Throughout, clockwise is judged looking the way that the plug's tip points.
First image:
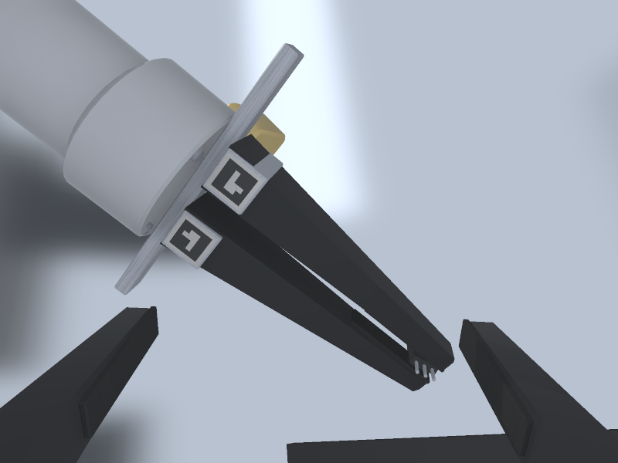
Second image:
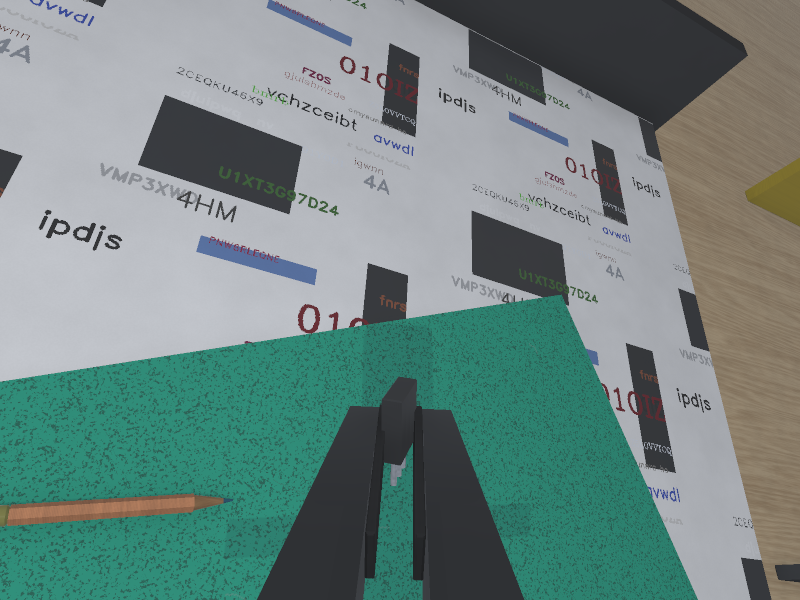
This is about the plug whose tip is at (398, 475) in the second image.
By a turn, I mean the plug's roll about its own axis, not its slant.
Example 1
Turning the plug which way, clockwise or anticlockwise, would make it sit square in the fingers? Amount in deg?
anticlockwise, 16°
